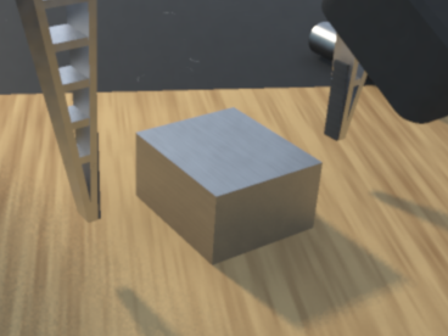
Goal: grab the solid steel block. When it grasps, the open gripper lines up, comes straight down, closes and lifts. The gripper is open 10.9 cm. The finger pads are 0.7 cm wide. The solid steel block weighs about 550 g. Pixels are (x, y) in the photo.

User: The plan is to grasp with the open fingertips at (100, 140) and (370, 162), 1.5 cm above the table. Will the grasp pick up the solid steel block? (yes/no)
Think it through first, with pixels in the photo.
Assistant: Way in: clear.
The fingers overlap it by 1.4 cm from their tips.
They meet a corner or a slope.
That's too steep for friction to hold.
Answer: no
